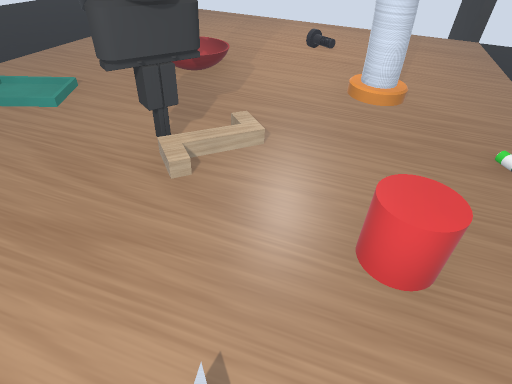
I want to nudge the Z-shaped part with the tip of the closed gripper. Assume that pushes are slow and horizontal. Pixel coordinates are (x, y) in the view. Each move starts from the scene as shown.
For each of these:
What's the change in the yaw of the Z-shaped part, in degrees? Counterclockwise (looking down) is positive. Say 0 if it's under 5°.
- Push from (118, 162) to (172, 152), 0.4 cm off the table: 0
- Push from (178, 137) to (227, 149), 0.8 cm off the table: 35
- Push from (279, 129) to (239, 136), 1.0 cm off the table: 0
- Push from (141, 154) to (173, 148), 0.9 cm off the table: 0
